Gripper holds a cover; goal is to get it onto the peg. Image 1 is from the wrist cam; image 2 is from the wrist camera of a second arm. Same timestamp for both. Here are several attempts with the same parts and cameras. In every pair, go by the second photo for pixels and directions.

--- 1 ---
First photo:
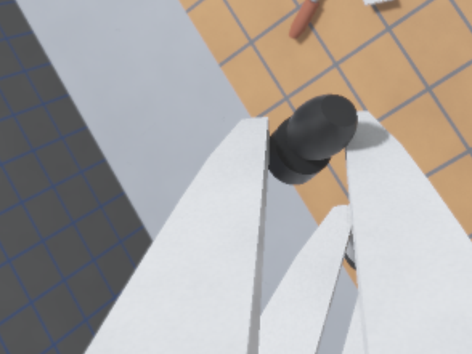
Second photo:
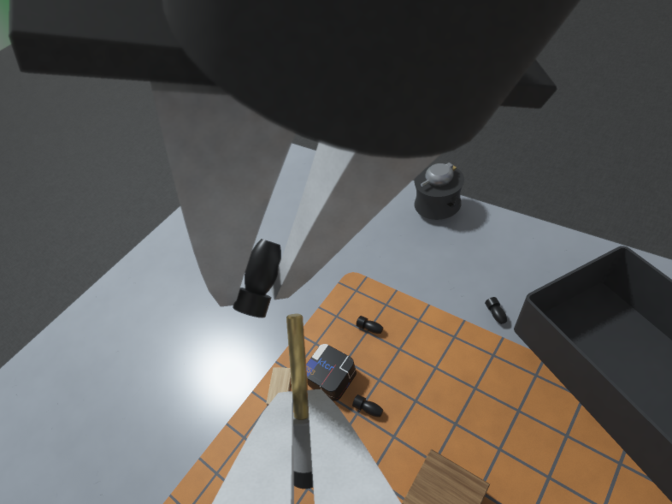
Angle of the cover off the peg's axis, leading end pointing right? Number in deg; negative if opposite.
-22
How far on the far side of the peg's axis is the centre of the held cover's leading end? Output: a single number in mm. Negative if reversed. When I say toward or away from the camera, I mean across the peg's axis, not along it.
-4
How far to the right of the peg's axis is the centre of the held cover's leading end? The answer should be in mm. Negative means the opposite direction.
-18
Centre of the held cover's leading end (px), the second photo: (248, 312)
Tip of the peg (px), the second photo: (294, 315)

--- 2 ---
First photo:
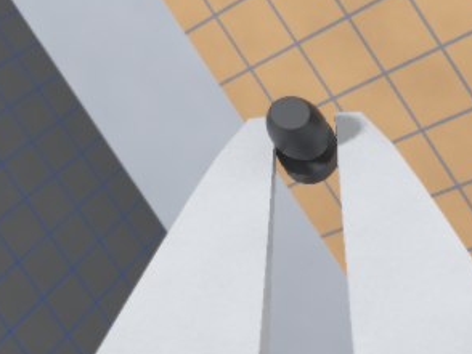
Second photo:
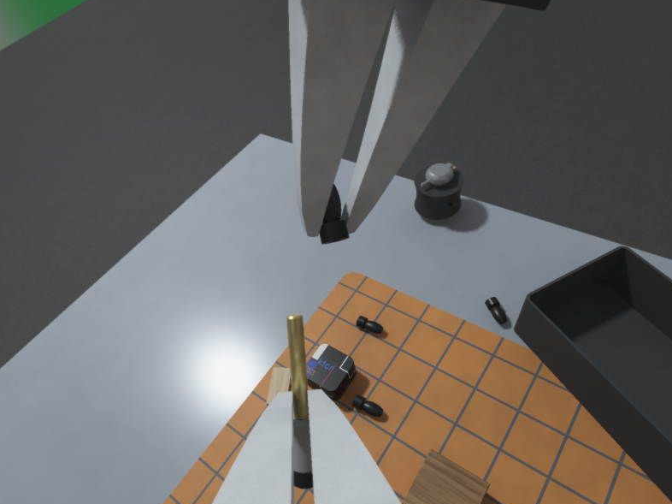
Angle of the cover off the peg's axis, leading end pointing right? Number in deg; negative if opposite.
9
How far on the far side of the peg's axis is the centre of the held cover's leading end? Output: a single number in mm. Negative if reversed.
28
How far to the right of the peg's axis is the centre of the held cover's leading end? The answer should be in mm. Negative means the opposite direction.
20
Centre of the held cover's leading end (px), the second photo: (335, 241)
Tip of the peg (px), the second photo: (294, 315)
